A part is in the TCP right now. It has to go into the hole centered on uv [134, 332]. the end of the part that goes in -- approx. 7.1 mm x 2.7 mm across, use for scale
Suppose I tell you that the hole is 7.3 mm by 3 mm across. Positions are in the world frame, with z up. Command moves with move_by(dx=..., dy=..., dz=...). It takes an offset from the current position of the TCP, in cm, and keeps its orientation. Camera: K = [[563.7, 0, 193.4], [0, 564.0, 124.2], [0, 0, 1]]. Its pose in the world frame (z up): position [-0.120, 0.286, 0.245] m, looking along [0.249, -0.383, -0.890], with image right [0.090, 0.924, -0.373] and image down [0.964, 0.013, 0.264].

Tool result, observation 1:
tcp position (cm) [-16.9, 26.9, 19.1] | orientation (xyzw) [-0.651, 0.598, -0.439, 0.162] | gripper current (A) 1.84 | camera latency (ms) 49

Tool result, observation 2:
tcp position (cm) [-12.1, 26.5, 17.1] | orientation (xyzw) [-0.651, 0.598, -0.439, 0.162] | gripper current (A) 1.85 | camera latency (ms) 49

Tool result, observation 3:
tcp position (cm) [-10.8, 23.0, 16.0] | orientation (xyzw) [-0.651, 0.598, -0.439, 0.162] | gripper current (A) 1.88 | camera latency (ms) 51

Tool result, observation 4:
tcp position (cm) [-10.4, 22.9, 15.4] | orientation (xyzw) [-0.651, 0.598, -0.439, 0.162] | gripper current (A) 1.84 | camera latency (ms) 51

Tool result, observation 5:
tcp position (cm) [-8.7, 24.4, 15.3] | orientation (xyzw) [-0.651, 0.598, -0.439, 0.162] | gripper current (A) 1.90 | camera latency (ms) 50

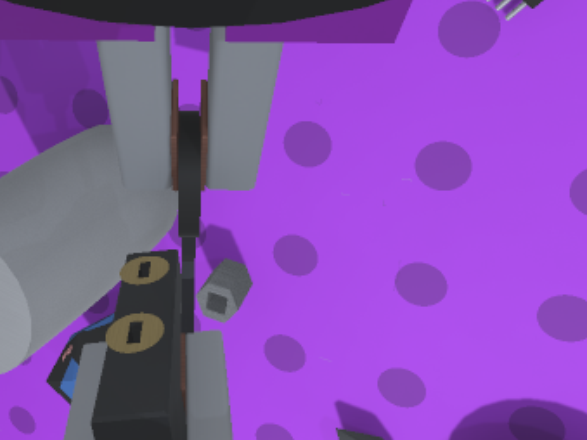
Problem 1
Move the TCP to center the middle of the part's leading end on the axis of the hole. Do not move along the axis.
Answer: move_by(dx=0.0, dy=-1.2, dz=0.3)

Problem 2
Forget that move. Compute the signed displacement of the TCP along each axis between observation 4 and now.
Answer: [1.7, 1.5, -0.1]

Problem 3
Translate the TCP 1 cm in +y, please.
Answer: move_by(dx=0.0, dy=1.0, dz=0.0)
